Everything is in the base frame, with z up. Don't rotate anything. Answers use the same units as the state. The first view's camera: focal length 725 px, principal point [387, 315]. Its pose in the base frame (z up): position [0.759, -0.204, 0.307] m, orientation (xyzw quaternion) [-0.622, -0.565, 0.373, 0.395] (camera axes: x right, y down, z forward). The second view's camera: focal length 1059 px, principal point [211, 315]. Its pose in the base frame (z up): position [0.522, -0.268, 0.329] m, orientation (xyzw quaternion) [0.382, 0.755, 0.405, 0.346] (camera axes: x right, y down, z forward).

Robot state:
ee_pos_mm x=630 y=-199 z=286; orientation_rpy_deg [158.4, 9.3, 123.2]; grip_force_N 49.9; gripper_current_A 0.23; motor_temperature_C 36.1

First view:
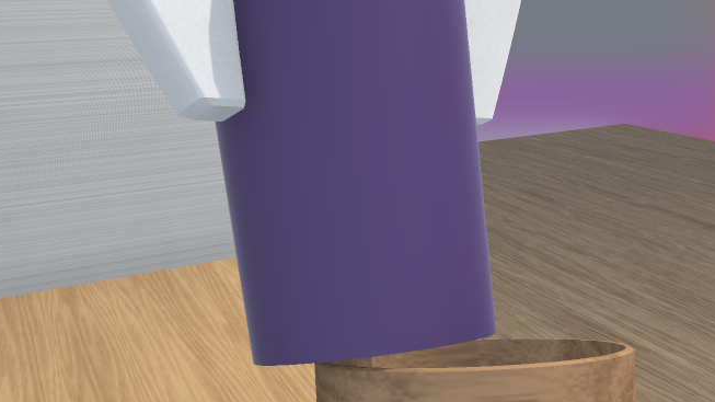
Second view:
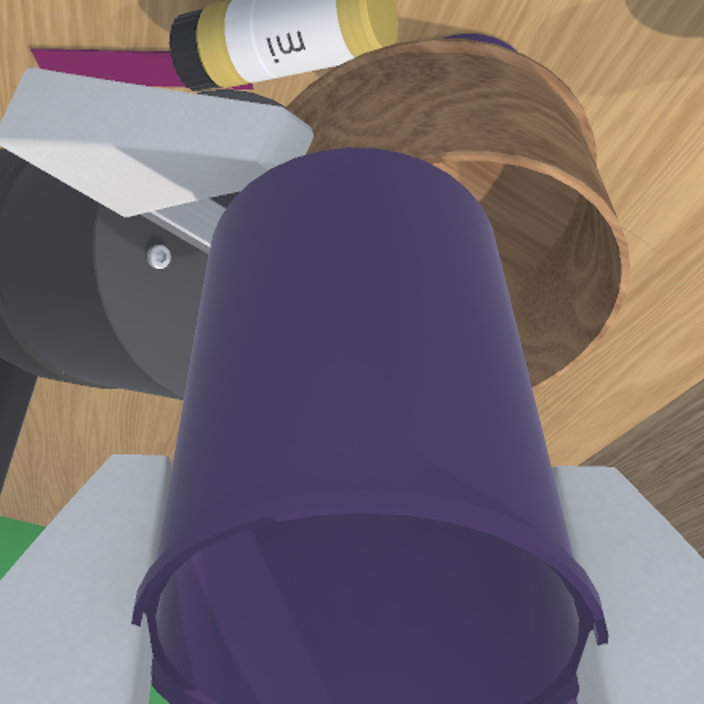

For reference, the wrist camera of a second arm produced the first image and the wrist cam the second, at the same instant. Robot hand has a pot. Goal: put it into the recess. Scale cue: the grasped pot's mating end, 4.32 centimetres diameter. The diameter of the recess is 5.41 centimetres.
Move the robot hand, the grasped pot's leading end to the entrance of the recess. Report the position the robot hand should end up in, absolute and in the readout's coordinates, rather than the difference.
x=630 y=-182 z=284
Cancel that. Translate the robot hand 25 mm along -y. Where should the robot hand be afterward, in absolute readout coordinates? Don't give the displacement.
x=630 y=-224 z=286
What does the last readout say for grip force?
49.9 N
